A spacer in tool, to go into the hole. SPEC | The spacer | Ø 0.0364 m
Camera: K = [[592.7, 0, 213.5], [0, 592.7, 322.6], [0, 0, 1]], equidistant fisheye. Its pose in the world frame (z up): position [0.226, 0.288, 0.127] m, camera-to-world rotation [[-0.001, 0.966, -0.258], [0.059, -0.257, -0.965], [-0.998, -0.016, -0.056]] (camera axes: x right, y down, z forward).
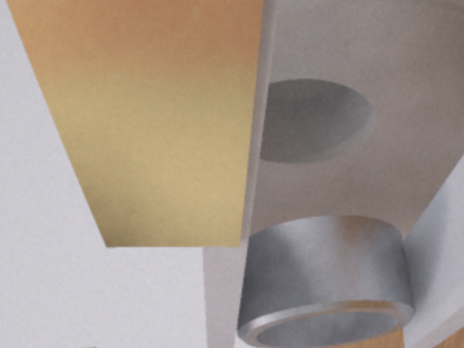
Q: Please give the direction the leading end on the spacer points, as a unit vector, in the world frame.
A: [-1.00, 0.00, 0.08]
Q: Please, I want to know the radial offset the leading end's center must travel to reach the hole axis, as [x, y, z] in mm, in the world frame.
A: [0.0, -7.9, 0.0]
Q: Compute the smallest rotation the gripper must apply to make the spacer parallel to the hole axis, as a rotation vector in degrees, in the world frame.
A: [0, -4, 0]
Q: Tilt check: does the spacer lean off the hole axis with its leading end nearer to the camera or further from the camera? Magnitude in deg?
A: nearer, 1 degree
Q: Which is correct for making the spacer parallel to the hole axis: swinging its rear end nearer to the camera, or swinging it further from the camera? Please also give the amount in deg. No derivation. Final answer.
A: nearer, 1 degree
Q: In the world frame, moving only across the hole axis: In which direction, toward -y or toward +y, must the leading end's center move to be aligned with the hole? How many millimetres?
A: -y, 7.9 mm
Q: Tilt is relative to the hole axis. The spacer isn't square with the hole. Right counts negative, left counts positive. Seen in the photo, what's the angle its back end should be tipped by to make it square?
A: 4°
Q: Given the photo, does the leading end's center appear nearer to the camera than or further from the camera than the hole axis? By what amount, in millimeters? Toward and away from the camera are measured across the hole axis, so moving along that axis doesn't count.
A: nearer, 7.7 mm
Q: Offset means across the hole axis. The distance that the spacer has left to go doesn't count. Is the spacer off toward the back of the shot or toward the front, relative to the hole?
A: Toward the front
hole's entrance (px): [299, 125]
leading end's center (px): [316, 251]
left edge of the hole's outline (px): [224, 131]
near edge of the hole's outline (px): [295, 79]
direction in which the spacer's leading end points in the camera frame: [-0.08, -0.97, 0.25]
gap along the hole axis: 36.8 mm
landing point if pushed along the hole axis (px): [305, 107]
